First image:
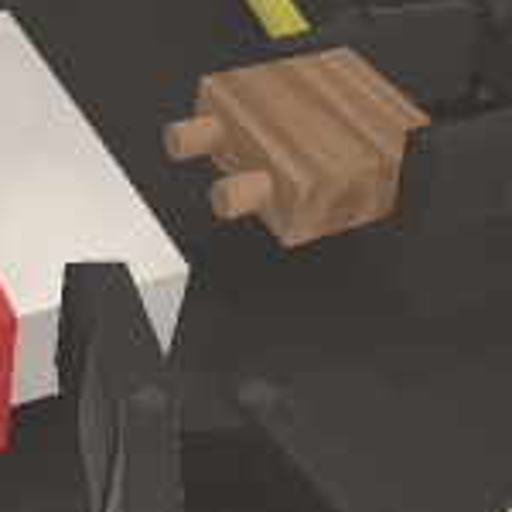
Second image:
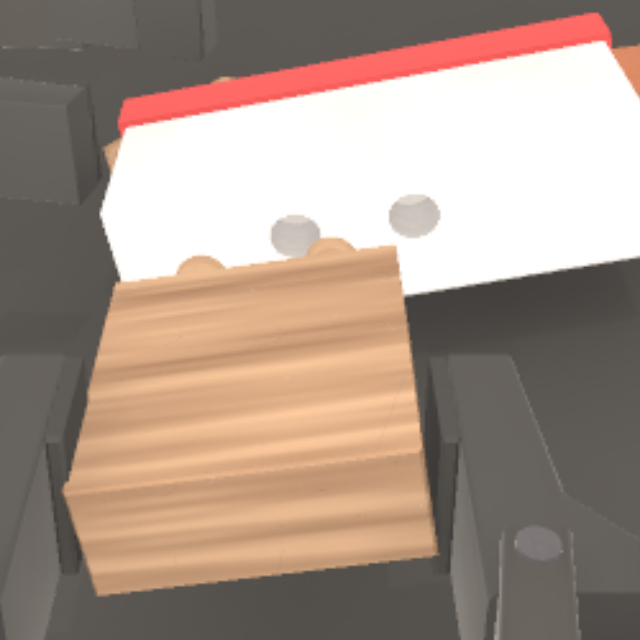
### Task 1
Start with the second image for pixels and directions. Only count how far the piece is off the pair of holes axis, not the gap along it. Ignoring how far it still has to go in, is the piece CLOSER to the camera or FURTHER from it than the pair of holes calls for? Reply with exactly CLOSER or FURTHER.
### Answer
CLOSER
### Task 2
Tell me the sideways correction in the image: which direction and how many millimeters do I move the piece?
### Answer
Right, 14.5 mm
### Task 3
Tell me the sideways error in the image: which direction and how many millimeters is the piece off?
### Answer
Left, 14.5 mm
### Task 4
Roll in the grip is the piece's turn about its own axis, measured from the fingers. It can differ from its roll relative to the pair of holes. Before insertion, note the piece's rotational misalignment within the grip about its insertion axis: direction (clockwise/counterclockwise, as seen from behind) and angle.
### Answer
Counterclockwise, 9.4°
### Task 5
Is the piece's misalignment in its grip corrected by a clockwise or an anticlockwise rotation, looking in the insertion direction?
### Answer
Clockwise
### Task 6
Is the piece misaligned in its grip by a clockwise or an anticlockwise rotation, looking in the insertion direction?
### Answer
Anticlockwise
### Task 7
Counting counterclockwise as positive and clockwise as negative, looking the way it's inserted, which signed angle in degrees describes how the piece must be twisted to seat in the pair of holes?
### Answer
2.0°
